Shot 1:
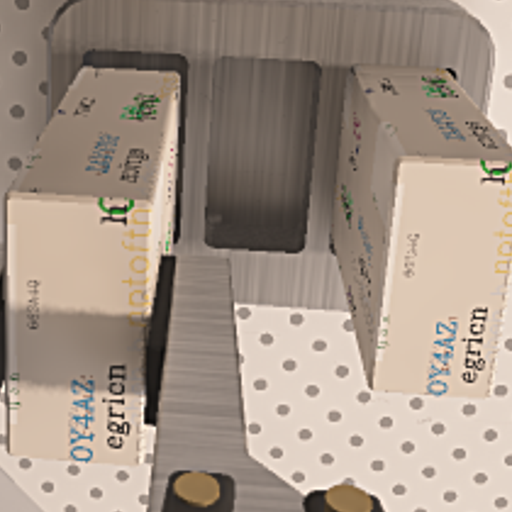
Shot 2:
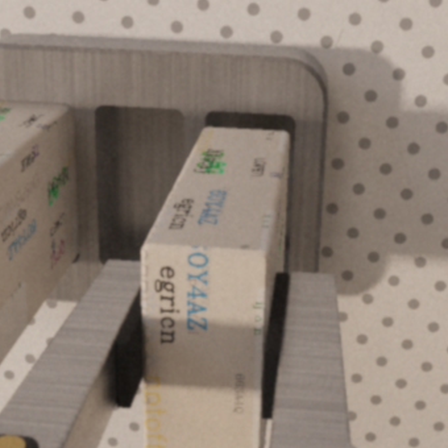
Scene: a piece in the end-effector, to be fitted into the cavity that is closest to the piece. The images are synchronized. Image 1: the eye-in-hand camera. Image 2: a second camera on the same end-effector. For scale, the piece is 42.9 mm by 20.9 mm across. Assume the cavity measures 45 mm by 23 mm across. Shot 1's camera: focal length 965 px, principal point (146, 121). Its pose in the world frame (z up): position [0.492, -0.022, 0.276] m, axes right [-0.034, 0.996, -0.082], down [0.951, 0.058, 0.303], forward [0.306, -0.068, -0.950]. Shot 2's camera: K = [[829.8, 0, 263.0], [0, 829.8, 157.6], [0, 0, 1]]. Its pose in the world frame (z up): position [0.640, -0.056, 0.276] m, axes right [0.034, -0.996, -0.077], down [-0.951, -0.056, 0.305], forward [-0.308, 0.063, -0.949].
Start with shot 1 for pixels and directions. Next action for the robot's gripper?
It's lined up and straight, so slide it straight in.
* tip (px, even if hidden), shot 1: (127, 166)
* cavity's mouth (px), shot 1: (132, 150)
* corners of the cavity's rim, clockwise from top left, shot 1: (82, 48), (189, 54), (179, 245), (79, 239)
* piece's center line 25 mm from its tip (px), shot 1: (113, 213)
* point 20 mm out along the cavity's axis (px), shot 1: (123, 182)
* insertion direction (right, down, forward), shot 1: [0.08, -0.30, 0.95]
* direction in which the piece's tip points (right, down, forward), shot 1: [0.09, -0.30, 0.95]
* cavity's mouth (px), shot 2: (247, 196)
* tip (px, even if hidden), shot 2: (243, 211)
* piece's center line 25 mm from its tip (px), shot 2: (232, 253)
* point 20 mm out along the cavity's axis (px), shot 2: (239, 226)
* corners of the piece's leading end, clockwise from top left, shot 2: (205, 129), (286, 133), (279, 289), (203, 284)
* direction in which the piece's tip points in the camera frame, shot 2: [0.07, -0.31, 0.95]
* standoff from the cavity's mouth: 10.7 mm
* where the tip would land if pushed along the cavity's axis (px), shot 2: (247, 196)
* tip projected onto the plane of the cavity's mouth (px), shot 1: (132, 150)
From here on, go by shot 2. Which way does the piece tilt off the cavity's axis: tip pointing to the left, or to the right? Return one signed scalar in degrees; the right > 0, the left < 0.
0
